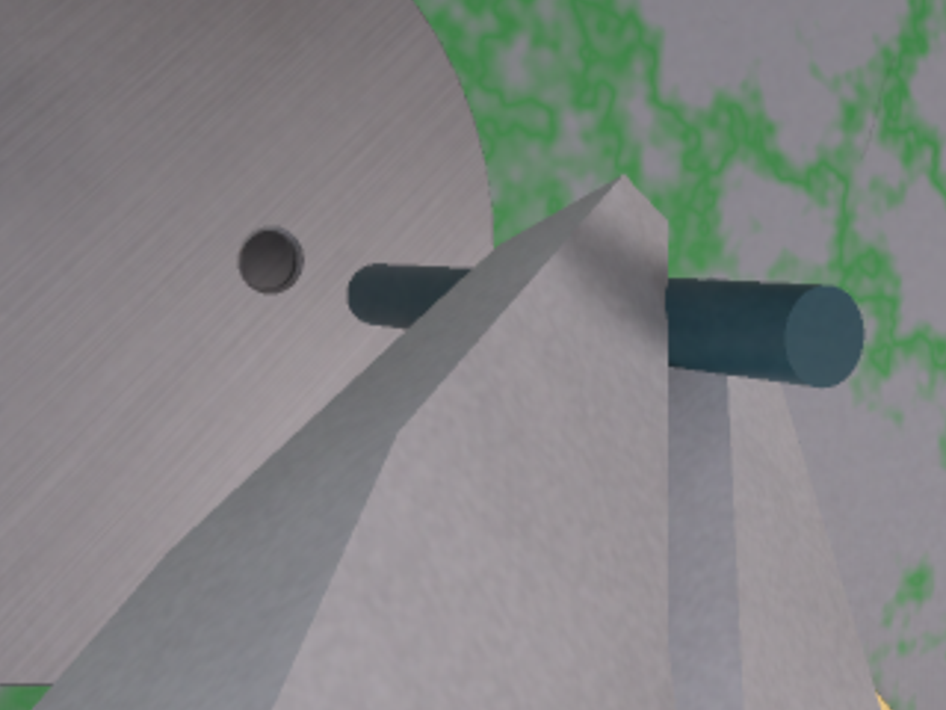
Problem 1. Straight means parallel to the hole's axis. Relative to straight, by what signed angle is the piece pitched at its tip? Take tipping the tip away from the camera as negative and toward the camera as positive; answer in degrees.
-6°

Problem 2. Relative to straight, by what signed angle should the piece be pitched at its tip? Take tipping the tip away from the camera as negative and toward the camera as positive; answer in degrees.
+6°

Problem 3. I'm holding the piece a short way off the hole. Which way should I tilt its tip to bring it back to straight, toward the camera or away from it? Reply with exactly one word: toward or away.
toward

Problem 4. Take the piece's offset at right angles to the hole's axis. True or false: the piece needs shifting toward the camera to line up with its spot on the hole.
False

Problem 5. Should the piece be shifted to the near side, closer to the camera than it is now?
No

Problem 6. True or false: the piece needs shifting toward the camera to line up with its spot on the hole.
False

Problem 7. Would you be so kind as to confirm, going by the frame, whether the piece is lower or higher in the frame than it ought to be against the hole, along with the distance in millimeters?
Lower, 2.9 mm
